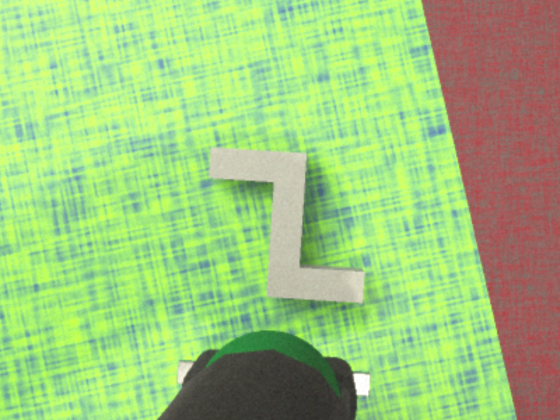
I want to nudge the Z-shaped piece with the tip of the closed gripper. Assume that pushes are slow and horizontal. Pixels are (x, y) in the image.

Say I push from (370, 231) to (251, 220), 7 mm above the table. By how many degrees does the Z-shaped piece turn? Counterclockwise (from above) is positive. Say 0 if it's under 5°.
0
